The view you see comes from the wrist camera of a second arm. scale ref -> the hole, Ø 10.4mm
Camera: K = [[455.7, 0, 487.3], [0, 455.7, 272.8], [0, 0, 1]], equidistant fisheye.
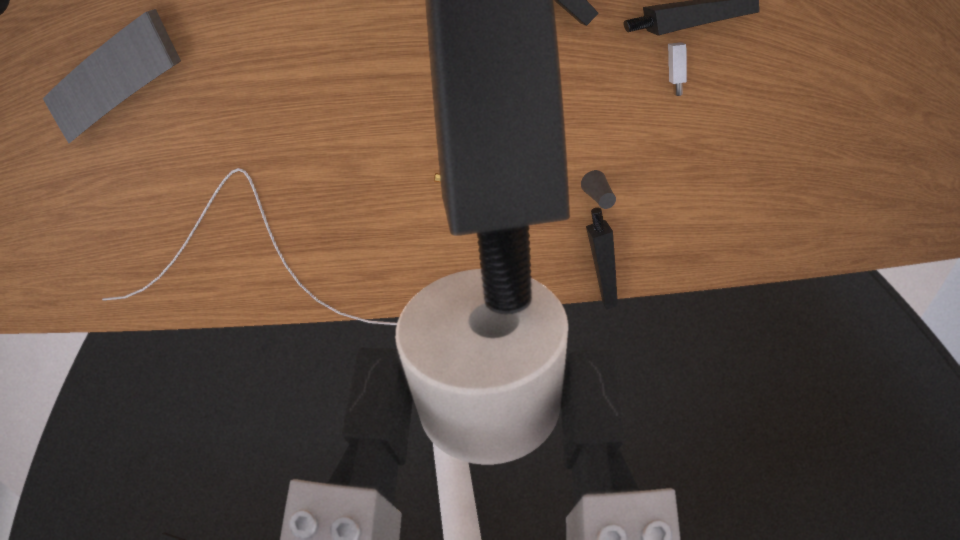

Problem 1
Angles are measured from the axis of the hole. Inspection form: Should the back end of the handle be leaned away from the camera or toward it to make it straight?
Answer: The back end should be leaned 9° toward the camera.
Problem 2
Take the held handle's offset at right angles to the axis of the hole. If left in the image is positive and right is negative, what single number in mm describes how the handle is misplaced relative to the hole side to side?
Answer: -3.1 mm
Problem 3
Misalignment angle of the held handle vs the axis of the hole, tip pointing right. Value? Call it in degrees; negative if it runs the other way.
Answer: +1
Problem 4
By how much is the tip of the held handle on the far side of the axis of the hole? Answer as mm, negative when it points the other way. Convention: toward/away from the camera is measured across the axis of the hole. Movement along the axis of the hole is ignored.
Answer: +3.1
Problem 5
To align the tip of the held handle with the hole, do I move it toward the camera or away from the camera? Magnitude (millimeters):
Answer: toward, 3.1 mm
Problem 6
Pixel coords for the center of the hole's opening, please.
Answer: (494, 319)
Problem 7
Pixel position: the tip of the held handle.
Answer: (508, 301)
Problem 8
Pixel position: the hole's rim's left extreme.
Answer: (468, 320)
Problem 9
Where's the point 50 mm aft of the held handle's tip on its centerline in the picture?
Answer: (487, 44)
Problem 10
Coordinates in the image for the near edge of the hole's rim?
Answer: (494, 338)
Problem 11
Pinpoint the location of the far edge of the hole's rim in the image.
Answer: (493, 301)
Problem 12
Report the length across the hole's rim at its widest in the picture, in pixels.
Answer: 51 px
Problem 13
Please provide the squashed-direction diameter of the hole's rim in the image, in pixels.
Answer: 36 px
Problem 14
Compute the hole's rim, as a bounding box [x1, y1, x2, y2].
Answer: [468, 301, 519, 338]
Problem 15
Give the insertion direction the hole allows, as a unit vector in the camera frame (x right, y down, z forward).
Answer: [0.06, 0.77, 0.63]
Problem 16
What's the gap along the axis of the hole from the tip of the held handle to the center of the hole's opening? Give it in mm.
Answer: 1.9 mm
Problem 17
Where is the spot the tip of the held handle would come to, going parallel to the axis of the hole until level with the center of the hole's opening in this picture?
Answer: (508, 307)
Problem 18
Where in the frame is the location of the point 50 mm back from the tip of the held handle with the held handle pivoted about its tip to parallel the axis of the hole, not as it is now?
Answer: (495, 49)
